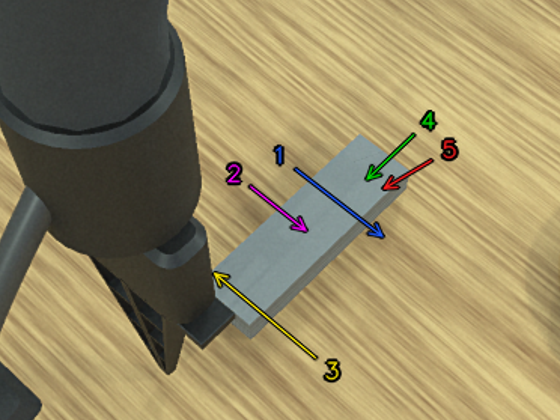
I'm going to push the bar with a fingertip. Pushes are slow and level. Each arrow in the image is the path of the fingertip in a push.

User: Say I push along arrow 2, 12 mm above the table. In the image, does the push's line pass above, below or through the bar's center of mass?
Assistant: Through it

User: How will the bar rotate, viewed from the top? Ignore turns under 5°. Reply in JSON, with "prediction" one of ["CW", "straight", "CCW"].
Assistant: {"prediction": "straight"}
